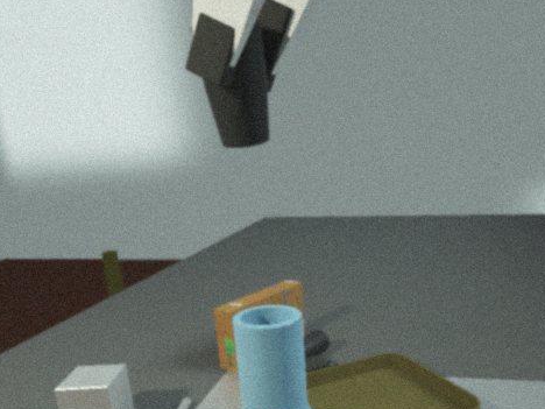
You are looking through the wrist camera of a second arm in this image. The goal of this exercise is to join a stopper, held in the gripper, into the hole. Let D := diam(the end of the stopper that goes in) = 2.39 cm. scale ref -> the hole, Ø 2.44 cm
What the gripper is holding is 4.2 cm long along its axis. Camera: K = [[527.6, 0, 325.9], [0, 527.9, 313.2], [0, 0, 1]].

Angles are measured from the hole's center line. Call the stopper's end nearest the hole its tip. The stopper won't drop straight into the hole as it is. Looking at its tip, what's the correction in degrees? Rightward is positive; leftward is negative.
-5.0°

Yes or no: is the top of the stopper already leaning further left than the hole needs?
yes

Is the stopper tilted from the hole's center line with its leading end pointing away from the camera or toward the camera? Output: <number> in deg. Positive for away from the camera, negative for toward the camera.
+11.2

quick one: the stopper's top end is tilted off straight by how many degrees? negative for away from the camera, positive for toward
+11.2°

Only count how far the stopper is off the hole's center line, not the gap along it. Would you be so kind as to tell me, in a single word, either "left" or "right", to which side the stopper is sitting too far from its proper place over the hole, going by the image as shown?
left

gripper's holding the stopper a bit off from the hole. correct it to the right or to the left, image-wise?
to the right

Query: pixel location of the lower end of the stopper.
(246, 141)

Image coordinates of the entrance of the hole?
(267, 315)

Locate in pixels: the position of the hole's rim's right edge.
(294, 313)

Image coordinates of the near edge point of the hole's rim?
(268, 325)

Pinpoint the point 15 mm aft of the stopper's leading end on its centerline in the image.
(239, 102)

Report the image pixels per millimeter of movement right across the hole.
2.2

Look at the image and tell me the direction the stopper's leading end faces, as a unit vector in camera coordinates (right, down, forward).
[0.10, 0.85, 0.51]

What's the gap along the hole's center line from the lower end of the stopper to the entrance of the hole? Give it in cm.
7.5 cm

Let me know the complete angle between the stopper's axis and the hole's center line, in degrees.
12.2 deg
